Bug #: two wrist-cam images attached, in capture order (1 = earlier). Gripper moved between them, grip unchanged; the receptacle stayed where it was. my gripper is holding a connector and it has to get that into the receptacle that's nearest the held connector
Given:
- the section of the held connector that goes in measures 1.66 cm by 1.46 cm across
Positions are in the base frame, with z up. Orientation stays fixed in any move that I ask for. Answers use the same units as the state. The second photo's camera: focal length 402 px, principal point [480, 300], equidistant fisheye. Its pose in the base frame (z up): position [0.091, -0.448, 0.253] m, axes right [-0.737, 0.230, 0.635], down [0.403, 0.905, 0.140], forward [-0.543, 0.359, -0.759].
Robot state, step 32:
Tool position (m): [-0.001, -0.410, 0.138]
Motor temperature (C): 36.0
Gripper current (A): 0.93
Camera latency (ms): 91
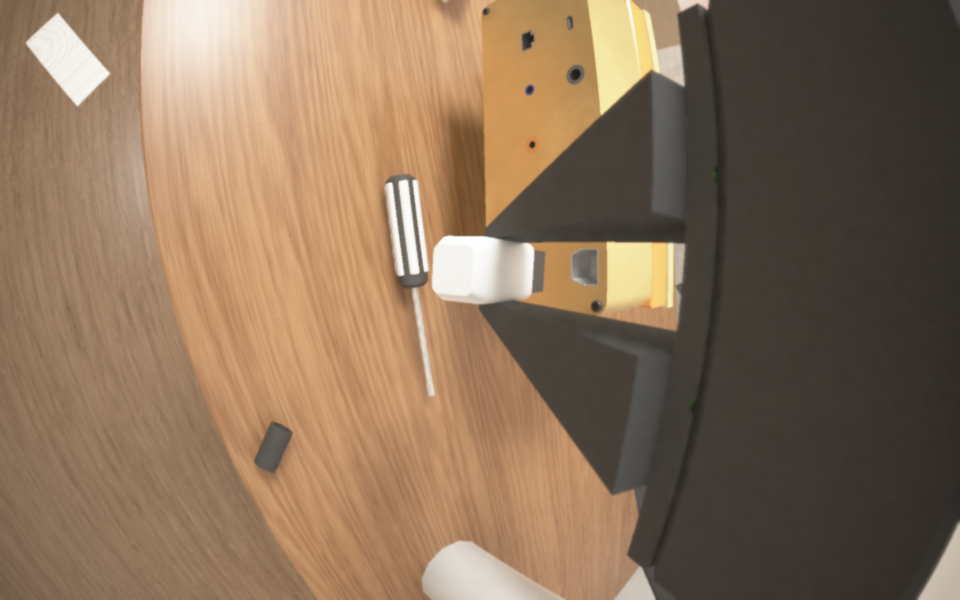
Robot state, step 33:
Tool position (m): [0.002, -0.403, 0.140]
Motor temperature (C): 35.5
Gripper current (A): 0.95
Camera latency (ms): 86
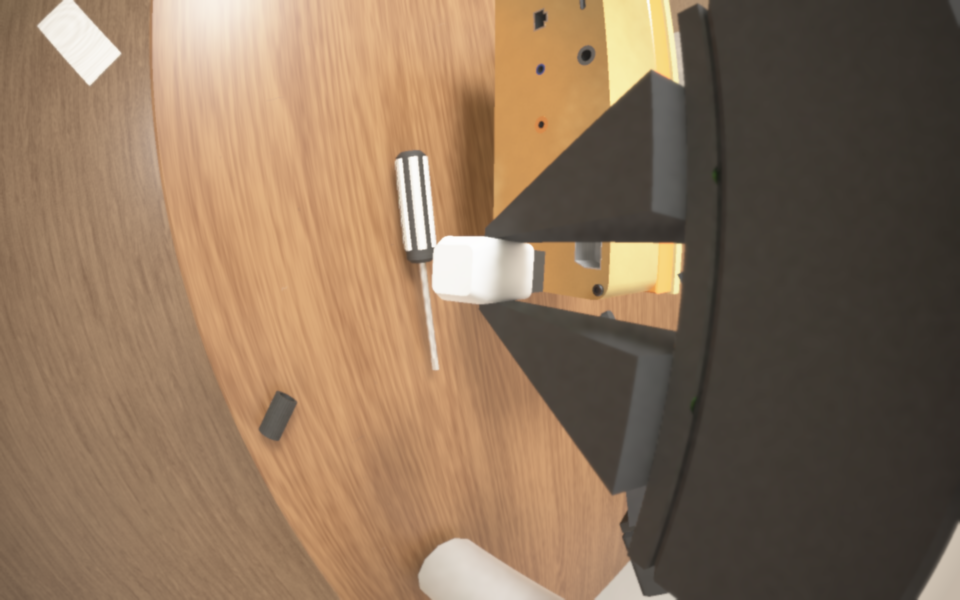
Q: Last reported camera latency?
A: 86 ms
